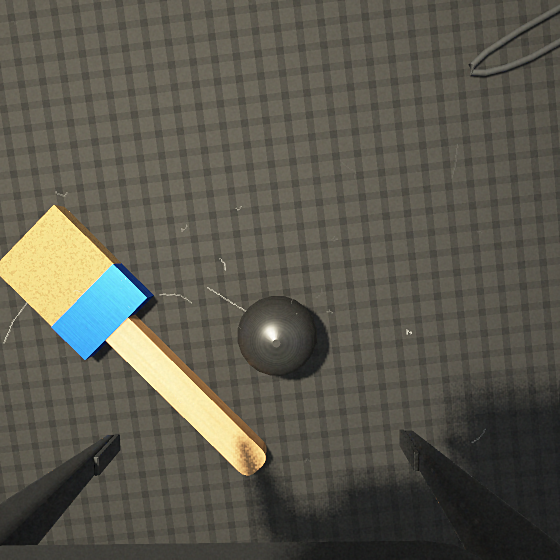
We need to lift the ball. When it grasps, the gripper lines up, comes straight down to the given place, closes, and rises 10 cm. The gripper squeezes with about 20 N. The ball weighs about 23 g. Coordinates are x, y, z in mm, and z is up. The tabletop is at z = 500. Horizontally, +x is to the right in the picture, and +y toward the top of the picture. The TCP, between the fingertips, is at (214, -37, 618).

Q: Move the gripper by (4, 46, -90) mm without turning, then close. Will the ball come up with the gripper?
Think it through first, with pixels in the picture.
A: Open fingertips: (190, 278) and (364, 274)
Their height above the table: 28 mm
Way in: clear.
Between the pads: nothing. They close 9 mm to the side of it.
Answer: No

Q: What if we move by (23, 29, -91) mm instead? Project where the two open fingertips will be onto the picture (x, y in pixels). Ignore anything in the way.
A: (228, 311) and (400, 307)

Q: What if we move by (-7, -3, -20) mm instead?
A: (120, 426) and (365, 422)
